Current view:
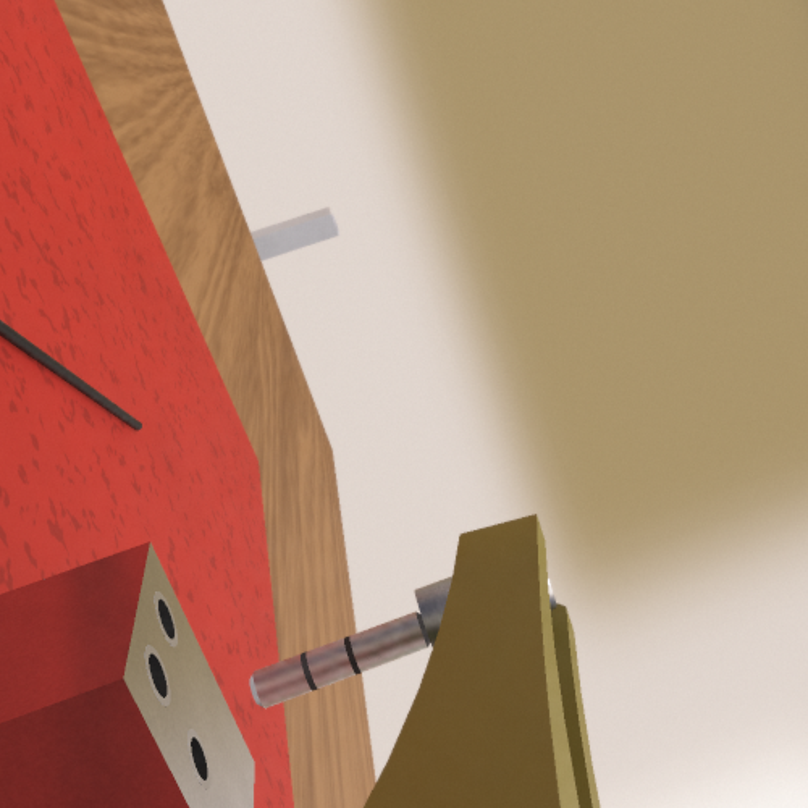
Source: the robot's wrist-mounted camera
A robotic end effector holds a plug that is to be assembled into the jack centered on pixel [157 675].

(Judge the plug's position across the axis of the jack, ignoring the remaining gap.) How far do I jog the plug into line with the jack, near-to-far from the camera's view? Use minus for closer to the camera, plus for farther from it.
-14.7 mm
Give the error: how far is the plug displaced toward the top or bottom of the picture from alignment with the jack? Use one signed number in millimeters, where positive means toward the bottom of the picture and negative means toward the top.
+7.6 mm
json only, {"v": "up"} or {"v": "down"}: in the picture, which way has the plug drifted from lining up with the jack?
{"v": "down"}
